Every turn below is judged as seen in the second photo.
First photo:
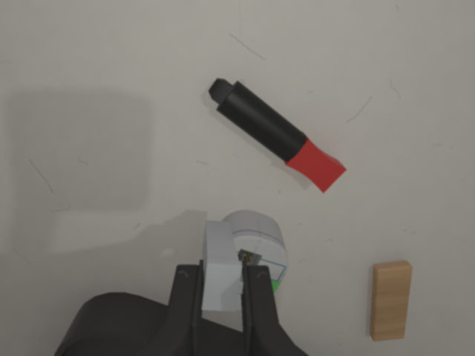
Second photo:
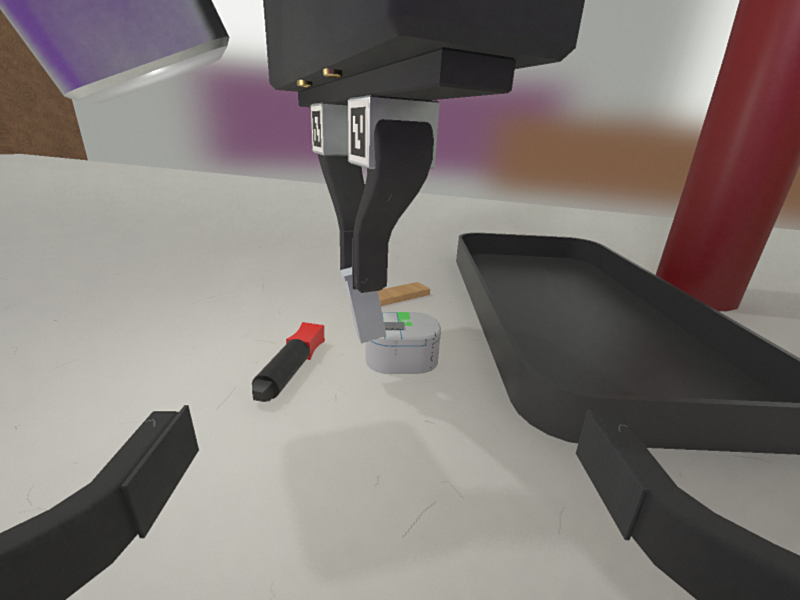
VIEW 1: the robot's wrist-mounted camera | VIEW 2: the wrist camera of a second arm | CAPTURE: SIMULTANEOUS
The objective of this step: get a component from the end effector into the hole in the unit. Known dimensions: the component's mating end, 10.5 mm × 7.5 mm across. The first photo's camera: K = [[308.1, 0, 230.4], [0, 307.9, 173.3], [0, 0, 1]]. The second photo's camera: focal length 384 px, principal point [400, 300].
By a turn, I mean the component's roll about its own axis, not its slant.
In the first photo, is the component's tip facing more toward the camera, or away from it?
Away
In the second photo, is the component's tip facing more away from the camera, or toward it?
Away
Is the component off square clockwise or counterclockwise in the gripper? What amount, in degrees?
Clockwise, 5.9 degrees
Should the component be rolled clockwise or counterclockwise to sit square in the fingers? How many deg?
Counterclockwise, 5.9 degrees
